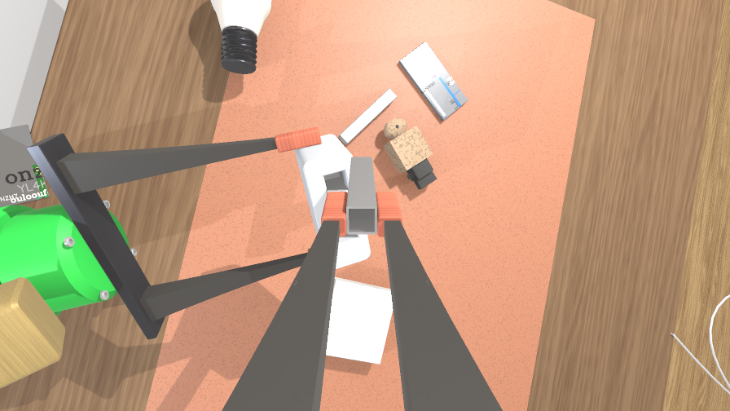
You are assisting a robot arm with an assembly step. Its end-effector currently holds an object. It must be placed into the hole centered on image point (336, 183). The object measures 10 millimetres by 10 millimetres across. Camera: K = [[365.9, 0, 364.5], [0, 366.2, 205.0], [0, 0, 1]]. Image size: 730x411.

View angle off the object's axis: 16.6°
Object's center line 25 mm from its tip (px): (361, 184)
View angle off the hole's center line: 25.4°
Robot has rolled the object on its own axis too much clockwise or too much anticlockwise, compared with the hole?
clockwise
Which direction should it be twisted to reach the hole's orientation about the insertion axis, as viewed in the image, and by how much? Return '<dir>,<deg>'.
counterclockwise,10.1
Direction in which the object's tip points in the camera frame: [-0.01, -0.38, 0.92]
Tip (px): (361, 167)
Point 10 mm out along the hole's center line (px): (341, 191)
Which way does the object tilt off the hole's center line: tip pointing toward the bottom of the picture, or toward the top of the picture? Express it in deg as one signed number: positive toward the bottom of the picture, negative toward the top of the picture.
3.5
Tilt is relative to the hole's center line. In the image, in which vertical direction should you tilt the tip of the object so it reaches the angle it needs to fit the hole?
Up
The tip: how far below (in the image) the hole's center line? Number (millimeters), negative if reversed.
-10
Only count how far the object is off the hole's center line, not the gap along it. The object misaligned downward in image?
No
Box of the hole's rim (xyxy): [323, 171, 348, 195]
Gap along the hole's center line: 7 mm
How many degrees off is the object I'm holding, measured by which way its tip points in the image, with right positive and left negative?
16.4°
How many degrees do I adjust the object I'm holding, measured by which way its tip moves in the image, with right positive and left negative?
-16.4°
